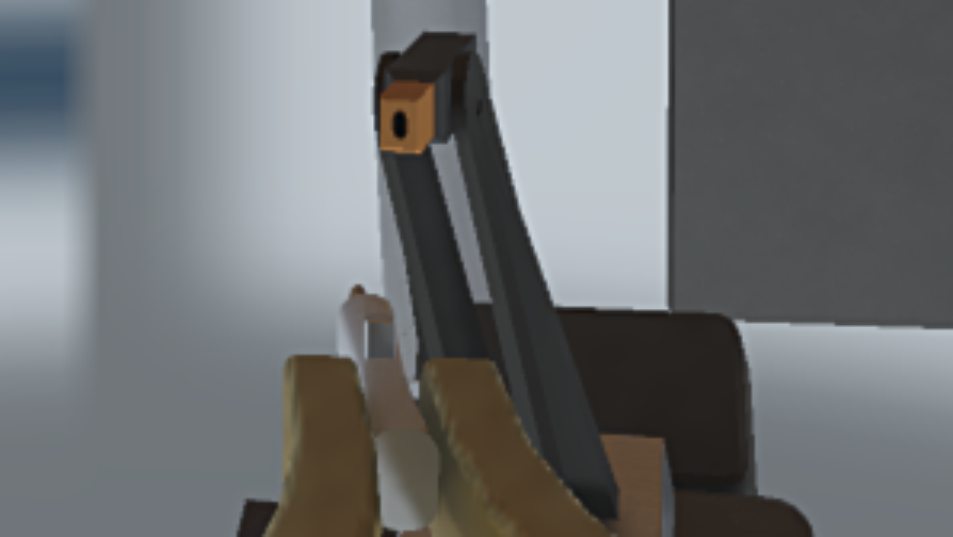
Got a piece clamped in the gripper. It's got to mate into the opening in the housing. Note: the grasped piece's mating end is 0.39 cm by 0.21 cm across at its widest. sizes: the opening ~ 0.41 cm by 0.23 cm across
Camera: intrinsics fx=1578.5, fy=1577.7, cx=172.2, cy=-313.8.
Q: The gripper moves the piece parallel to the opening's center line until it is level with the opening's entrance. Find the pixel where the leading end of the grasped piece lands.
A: (430, 189)
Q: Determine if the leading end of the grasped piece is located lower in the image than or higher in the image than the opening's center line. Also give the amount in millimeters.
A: Lower, 8.3 mm
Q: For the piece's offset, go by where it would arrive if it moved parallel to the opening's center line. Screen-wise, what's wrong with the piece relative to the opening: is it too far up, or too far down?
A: It's too far down on the screen.
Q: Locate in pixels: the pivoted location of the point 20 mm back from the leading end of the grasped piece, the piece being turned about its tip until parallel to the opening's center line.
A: (313, 370)
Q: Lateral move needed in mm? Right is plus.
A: -4.2 mm
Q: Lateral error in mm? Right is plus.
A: 4.2 mm
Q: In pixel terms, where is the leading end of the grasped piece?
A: (358, 301)
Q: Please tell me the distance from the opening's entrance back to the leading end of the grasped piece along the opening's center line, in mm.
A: 45.8 mm
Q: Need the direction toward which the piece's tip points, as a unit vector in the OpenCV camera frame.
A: [0.03, 0.04, 1.00]
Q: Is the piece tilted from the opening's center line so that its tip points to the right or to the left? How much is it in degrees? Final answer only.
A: Left, 18 deg
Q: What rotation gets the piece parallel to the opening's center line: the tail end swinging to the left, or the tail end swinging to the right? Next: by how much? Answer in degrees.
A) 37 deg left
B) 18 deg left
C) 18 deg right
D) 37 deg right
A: B
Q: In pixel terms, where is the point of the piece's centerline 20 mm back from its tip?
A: (376, 374)
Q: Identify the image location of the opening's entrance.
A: (399, 125)
